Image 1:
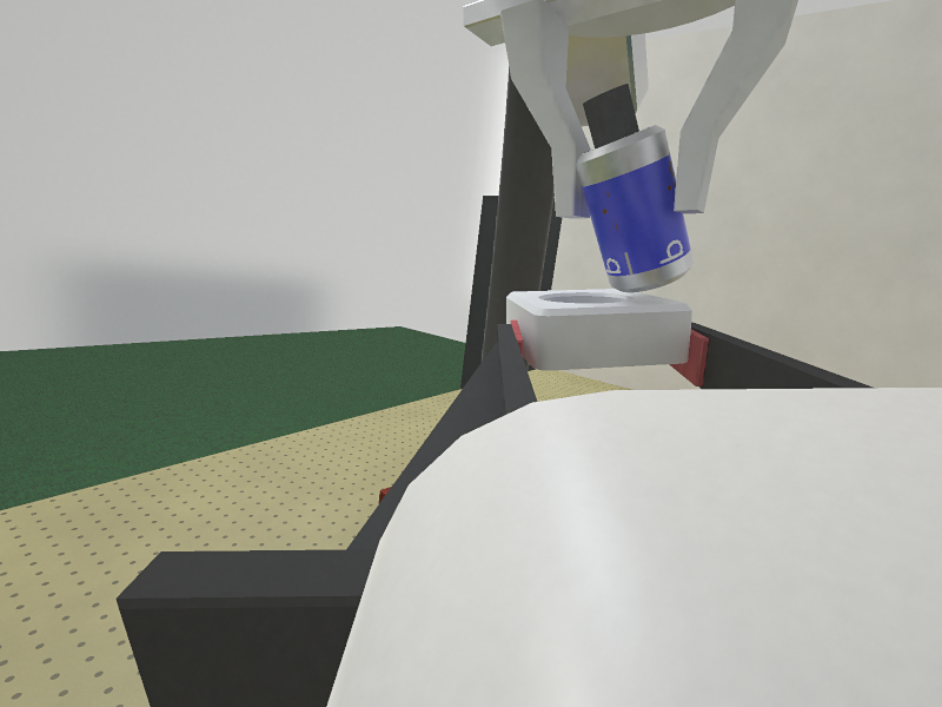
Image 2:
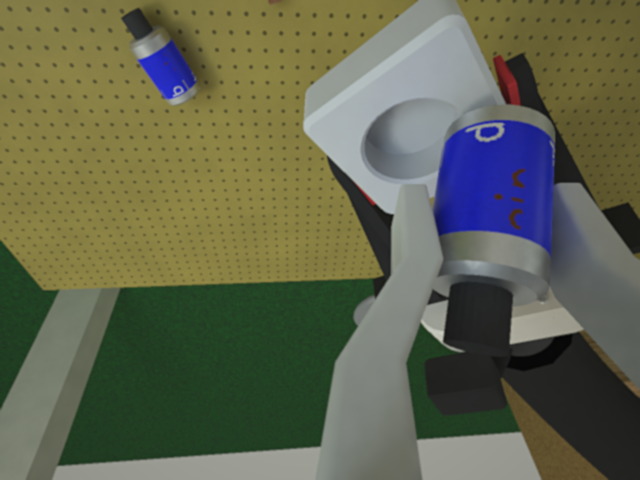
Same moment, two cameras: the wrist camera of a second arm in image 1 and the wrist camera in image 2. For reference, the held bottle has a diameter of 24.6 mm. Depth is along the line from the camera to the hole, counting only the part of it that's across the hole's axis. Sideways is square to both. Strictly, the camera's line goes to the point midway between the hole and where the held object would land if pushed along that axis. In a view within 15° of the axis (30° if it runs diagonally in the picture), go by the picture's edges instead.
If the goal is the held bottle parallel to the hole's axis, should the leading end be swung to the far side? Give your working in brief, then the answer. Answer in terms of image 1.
If it were straight, the held bottle would be seen about 86° from end-on
It's seen about 73° from end-on
Its rear end leans 86 - 73 = 13° to the near side, so its leading end points to the far side
So: No

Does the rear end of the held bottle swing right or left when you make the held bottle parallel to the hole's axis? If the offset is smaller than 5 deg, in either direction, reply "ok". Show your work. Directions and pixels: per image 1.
Leading end at [651, 278]
50 mm back along its center line: [608, 107]
If it were straight, that would be at [664, 98]
The difference has a component of 56.9 px left
At about 3.83 px/mm, that's 56.9 / 3.83 = 14.9 mm
Its rear end leans asin(14.9 / 50) = 17° that way, so its leading end points right
So: Right

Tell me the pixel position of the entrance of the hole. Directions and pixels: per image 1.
[584, 297]

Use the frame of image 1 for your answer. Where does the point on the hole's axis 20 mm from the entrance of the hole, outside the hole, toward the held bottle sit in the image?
[587, 231]

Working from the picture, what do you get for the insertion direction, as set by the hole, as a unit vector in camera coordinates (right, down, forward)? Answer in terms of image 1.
[0.02, 0.97, 0.24]

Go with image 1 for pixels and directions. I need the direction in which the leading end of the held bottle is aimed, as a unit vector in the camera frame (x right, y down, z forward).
[0.36, 0.88, 0.33]

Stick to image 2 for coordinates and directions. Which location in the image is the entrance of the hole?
[413, 146]

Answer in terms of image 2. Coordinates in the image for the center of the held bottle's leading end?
[496, 134]

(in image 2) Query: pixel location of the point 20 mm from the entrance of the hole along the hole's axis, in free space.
[424, 198]

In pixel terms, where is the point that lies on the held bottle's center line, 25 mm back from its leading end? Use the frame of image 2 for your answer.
[487, 223]

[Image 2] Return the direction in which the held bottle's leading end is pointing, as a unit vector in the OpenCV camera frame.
[0.25, -0.91, 0.34]

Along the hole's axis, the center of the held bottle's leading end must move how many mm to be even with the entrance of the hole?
5.7 mm

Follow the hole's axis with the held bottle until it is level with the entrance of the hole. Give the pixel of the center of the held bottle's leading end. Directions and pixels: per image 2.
[490, 120]

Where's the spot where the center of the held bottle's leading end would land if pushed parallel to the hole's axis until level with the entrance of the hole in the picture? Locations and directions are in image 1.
[650, 297]
